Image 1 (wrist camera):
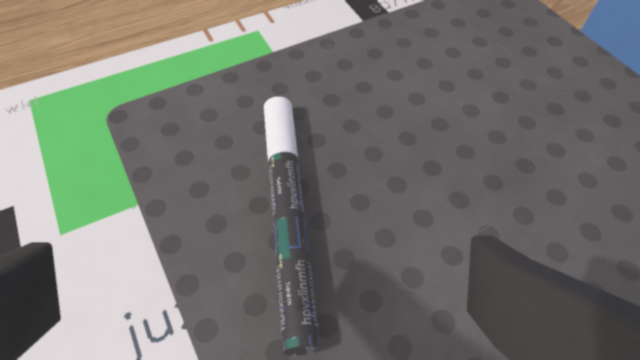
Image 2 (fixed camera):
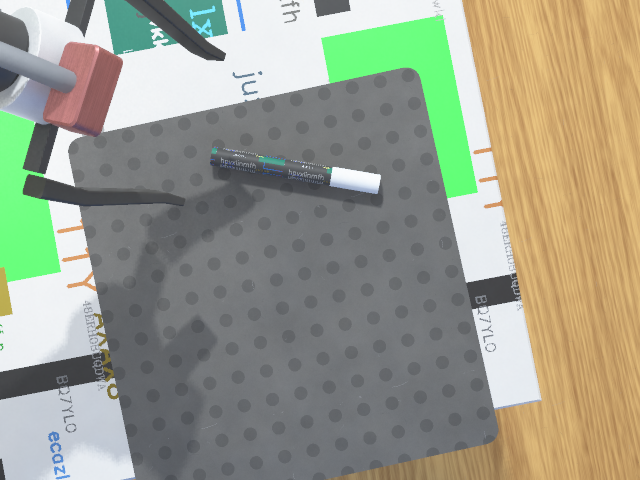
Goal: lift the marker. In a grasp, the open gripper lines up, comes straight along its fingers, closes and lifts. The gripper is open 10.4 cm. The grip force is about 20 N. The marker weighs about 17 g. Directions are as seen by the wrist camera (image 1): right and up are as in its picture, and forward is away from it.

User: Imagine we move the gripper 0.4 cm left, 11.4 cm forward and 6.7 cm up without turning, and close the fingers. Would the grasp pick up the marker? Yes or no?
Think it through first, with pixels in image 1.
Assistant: Open fingertips: (181, 97) and (388, 96)
Their height above the table: 4.0 cm
Way in: clear.
Between the pads: nothing. They close 2.4 cm short of it.
Answer: No

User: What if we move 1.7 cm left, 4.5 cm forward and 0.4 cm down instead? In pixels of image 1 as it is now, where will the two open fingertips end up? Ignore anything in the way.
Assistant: (83, 265) and (379, 260)

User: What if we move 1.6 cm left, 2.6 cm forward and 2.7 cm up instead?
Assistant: (53, 174) and (390, 171)
